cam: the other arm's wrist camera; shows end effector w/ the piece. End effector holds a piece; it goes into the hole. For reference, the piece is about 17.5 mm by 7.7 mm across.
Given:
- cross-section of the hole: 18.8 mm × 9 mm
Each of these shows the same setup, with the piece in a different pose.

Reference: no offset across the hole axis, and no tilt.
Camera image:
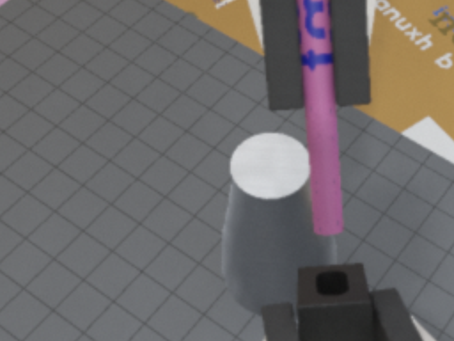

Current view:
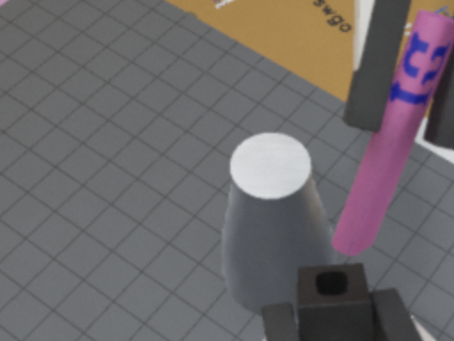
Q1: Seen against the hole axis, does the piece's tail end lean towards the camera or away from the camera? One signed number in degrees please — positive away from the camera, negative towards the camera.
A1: -8
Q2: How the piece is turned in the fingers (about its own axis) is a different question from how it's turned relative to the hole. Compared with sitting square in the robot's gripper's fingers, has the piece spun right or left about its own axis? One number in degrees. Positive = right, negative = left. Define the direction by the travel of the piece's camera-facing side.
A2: -27
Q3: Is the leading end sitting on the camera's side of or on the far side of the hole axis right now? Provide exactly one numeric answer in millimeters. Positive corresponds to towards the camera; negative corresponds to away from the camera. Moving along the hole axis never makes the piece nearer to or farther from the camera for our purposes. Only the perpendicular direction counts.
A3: 1
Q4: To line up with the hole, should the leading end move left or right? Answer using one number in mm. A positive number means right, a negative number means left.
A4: -6
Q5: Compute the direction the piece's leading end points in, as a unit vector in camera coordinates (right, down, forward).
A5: [-0.33, 0.84, 0.42]

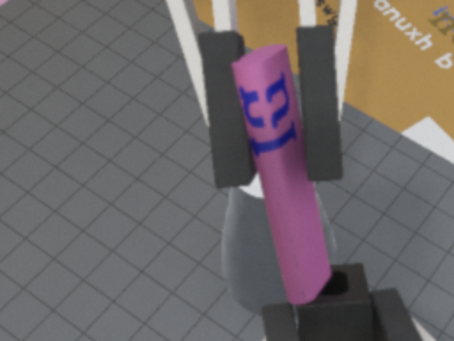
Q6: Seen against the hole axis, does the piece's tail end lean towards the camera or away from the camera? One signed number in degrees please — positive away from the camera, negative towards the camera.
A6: -10
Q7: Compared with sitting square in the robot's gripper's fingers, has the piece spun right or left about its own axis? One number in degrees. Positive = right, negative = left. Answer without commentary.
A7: -26
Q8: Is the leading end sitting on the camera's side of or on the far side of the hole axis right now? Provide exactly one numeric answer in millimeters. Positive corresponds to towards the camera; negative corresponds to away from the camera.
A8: 6
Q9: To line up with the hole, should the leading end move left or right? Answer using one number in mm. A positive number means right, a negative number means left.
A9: 6
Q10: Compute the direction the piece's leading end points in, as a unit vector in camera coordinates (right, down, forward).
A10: [0.15, 0.85, 0.50]

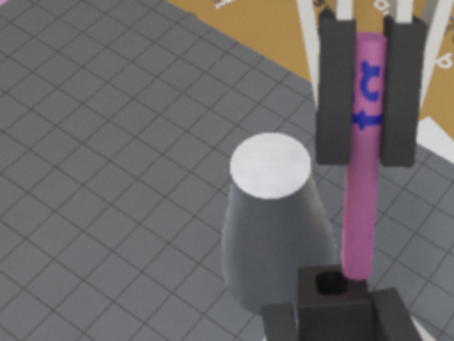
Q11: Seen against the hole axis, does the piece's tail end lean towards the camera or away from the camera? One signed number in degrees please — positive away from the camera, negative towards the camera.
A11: -6
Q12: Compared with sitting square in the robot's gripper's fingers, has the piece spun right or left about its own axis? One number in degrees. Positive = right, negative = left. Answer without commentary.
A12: 0
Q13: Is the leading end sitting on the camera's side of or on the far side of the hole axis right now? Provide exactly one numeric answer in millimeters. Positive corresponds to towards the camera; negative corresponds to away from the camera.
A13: -4
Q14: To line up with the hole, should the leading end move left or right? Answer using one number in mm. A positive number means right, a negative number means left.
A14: -7
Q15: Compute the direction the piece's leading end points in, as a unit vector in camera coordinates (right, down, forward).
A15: [-0.05, 0.90, 0.43]

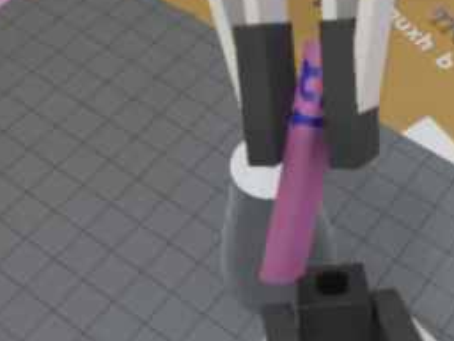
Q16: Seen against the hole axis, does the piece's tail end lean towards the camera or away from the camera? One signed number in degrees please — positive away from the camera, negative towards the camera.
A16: 1
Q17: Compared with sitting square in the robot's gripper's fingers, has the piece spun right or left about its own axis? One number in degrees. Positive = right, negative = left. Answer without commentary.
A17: -2
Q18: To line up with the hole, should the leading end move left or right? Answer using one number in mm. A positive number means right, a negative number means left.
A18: 13
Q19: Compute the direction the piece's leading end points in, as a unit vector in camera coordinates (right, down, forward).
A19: [-0.22, 0.93, 0.30]

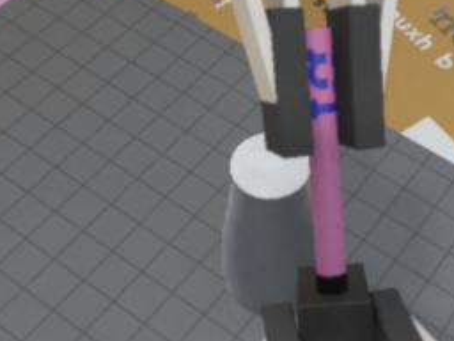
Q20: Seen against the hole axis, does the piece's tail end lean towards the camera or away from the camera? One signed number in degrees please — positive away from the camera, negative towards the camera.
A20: 0
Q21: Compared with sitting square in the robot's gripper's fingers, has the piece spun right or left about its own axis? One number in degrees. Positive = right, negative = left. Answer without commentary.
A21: -18
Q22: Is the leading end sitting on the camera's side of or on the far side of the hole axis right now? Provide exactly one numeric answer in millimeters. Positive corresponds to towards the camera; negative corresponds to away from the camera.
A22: 0
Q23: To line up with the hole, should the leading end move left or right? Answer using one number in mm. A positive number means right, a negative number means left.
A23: 0
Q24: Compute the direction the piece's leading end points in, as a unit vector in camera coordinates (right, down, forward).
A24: [0.06, 0.94, 0.34]

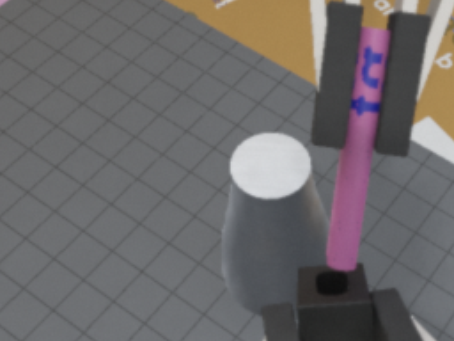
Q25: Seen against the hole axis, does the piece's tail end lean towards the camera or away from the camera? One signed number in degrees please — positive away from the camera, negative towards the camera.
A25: 1
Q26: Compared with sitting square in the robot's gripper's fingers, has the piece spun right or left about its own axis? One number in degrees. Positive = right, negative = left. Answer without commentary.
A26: 0
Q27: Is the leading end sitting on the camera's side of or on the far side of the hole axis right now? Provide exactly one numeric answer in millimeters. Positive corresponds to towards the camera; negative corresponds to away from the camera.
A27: -3
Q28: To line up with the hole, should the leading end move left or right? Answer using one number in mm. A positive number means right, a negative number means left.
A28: -3
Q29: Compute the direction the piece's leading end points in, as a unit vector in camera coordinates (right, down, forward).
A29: [-0.14, 0.94, 0.31]

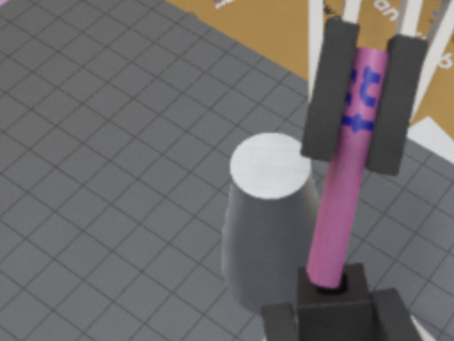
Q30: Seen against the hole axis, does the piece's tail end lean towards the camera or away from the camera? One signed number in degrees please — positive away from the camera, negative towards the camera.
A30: 6
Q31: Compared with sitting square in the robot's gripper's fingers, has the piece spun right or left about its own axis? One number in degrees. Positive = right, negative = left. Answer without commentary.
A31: 7
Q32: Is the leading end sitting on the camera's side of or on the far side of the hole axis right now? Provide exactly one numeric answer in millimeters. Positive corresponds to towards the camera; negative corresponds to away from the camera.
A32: -1
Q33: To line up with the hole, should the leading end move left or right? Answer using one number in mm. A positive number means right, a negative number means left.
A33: 3
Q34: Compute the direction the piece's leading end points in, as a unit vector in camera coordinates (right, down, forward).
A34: [-0.21, 0.95, 0.22]
